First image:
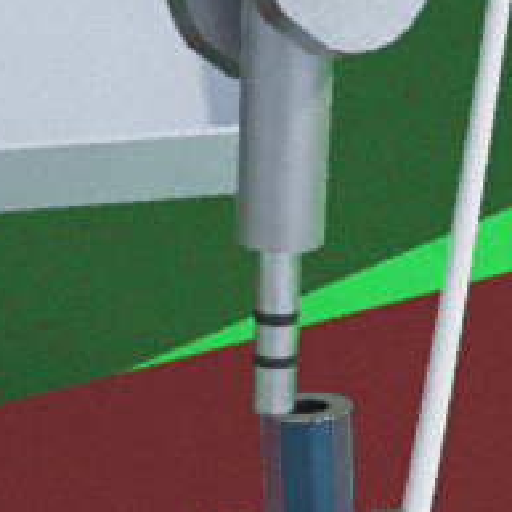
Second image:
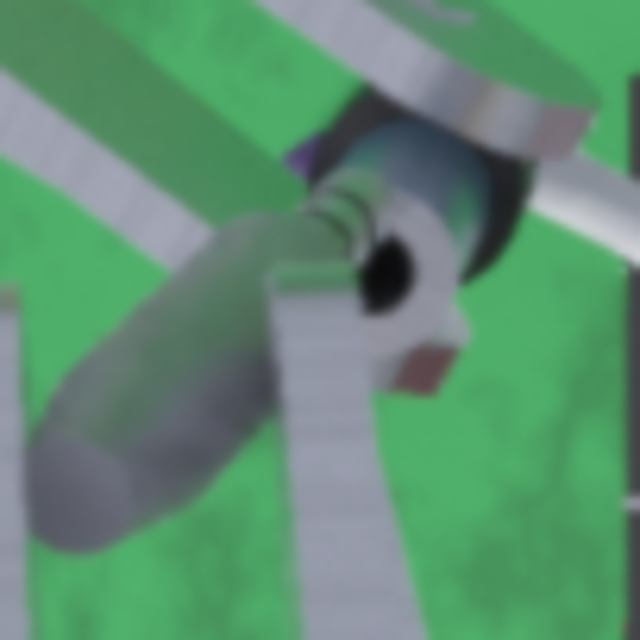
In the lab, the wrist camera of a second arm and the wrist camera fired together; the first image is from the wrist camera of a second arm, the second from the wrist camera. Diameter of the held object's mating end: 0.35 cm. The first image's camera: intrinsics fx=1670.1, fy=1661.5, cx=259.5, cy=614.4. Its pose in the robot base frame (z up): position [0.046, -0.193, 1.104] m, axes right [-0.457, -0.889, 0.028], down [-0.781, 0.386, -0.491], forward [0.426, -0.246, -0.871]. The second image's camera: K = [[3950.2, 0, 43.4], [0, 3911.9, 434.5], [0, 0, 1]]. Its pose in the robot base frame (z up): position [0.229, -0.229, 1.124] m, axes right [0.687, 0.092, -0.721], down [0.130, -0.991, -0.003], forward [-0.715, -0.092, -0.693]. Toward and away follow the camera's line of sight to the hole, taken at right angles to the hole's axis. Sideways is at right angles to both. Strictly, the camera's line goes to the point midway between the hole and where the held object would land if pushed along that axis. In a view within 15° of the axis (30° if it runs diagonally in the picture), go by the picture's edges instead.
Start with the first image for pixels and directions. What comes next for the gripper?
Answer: Tilt the held object's back end 5 degrees left and 5 degrees to the far side, pivoting on its tip. Shift the held object 2.6 mm right and 1.8 mm to the far side. Then guide it straight in.
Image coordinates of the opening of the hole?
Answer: [304, 407]
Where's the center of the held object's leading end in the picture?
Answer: [272, 411]
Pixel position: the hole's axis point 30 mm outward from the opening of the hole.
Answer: [288, 16]
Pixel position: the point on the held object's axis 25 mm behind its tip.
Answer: [285, 92]
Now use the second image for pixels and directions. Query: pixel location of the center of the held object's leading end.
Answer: [360, 203]
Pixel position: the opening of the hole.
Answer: [369, 271]
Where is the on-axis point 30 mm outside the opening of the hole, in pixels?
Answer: [257, 463]
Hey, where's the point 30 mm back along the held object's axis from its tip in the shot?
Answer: [157, 410]
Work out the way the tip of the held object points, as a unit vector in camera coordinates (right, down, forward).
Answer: [0.32, -0.31, 0.90]
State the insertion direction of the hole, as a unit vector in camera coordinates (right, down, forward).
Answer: [0.21, -0.27, 0.94]
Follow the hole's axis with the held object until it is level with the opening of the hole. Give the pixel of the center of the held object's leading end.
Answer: [360, 201]
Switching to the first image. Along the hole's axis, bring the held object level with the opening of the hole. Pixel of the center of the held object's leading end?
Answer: [272, 415]
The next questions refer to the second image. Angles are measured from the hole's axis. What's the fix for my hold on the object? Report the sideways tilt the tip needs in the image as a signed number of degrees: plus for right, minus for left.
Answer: -4°
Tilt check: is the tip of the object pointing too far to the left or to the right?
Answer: right
